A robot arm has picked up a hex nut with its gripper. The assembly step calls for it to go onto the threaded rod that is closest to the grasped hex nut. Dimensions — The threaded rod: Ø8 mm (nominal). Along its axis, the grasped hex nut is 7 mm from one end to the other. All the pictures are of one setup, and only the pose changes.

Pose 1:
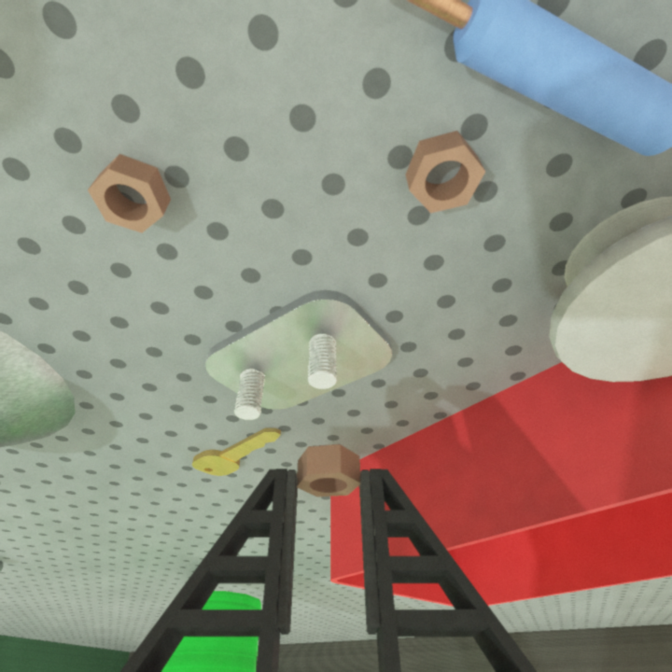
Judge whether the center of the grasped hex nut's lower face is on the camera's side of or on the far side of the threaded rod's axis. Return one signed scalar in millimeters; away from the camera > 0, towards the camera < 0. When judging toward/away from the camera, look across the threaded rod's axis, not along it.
-1
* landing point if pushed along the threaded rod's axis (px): (328, 379)
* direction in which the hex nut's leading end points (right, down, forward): [0.00, -0.74, 0.67]

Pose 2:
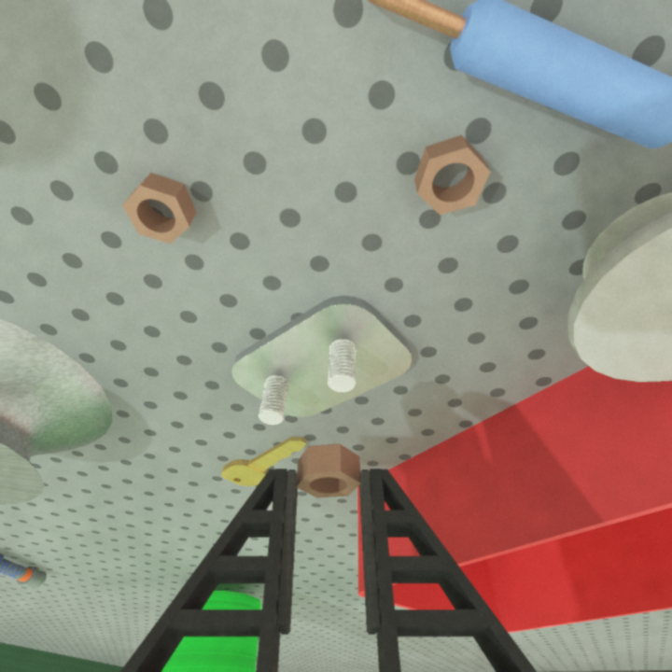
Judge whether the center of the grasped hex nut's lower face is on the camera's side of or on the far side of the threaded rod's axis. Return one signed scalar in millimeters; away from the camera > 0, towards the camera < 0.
-2
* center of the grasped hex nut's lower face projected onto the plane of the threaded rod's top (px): (332, 378)
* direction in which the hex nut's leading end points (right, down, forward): [0.00, -0.72, 0.69]
